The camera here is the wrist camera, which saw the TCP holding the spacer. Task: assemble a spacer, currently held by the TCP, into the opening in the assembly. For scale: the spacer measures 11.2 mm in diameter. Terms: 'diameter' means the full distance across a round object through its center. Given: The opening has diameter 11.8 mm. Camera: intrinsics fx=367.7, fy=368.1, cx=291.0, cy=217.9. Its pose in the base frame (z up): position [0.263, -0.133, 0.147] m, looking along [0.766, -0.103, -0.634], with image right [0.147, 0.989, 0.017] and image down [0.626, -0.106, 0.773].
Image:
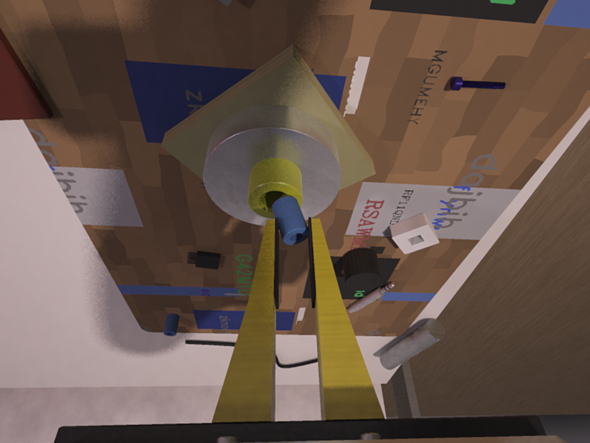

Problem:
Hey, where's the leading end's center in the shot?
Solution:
[284, 205]

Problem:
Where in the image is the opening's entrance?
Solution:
[275, 202]

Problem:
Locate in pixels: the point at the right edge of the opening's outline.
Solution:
[289, 202]

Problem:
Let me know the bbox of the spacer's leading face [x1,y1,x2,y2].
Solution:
[272, 196, 297, 213]

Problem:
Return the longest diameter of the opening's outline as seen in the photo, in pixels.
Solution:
28 px

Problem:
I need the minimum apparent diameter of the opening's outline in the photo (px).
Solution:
18 px

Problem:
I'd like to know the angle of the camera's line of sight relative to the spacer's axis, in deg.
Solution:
54°

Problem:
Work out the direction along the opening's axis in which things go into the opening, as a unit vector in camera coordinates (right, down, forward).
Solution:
[-0.02, -0.77, 0.63]

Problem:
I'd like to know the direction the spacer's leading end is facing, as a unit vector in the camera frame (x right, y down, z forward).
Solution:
[-0.29, -0.78, 0.55]

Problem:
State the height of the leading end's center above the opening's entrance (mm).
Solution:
2.7 mm

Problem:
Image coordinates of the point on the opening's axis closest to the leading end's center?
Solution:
[275, 206]

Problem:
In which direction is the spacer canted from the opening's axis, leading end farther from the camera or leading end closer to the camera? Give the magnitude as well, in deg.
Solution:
Closer, 4°

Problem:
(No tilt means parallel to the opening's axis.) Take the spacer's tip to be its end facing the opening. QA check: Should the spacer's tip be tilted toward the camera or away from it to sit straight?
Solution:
The tip should be tilted 4° away from the camera.

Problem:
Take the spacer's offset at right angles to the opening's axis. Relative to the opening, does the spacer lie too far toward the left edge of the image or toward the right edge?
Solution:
It lies too far toward the right edge.

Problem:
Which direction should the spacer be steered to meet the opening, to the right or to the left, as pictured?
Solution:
It should be steered to the left.

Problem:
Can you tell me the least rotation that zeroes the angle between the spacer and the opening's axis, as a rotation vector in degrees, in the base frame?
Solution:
[15, -6, 0]

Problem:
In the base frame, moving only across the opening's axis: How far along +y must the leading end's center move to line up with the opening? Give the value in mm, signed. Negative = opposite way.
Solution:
-4.2

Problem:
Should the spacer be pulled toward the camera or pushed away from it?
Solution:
pushed

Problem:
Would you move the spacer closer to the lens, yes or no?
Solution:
No

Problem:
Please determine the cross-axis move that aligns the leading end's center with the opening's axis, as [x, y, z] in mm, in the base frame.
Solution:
[0.4, -4.2, 0.0]

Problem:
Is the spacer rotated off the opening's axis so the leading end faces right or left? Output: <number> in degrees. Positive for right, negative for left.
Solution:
-16

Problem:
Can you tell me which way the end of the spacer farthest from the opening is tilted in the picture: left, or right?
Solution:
Right

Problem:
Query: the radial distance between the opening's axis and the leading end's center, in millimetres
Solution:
4.2 mm
